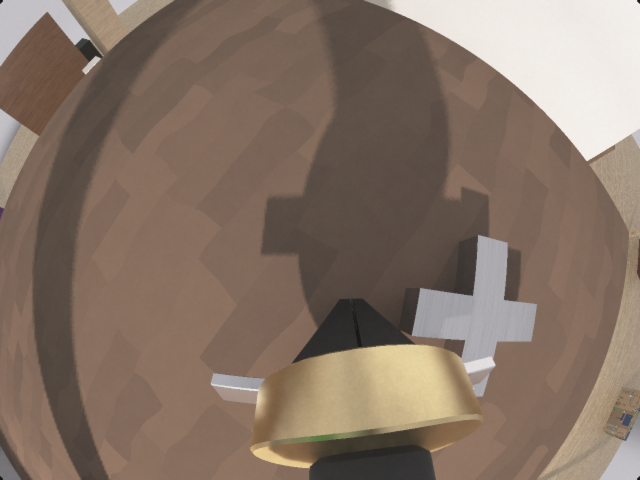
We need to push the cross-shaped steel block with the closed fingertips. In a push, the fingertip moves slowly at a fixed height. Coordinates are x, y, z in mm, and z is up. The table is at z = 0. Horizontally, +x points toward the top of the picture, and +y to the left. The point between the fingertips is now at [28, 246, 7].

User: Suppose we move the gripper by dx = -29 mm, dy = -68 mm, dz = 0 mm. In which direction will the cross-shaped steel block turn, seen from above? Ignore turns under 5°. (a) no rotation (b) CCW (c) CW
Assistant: b

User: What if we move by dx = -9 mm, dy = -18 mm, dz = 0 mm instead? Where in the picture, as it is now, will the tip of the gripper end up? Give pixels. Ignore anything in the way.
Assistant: [382, 316]

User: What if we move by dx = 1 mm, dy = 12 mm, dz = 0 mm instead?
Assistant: [328, 298]

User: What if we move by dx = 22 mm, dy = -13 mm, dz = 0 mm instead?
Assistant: [372, 261]

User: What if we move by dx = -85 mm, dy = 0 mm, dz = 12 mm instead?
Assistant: [349, 446]
